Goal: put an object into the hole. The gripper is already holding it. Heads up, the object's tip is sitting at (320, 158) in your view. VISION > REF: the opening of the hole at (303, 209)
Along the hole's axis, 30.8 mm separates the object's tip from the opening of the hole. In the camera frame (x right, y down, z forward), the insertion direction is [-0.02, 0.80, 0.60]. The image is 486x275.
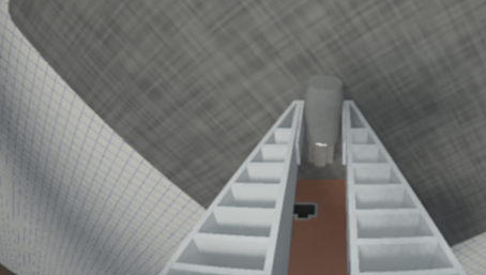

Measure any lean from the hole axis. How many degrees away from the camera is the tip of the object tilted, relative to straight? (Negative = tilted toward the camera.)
6°
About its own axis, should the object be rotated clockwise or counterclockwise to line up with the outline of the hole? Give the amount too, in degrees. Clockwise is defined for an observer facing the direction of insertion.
0 degrees
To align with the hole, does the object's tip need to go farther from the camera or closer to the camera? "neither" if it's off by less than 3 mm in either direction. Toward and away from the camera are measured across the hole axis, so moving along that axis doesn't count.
Closer
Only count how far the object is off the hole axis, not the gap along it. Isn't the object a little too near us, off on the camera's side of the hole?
No
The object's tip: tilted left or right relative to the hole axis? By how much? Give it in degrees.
Left, 2 degrees
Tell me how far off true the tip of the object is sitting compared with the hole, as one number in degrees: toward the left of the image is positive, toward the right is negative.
2°
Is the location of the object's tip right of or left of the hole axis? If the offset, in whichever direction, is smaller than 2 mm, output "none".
Right
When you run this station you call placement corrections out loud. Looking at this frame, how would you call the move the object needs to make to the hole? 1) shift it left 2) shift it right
1
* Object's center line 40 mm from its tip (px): (324, 91)
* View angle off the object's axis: 42 degrees
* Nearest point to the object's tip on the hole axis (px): (300, 167)
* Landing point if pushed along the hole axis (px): (320, 199)
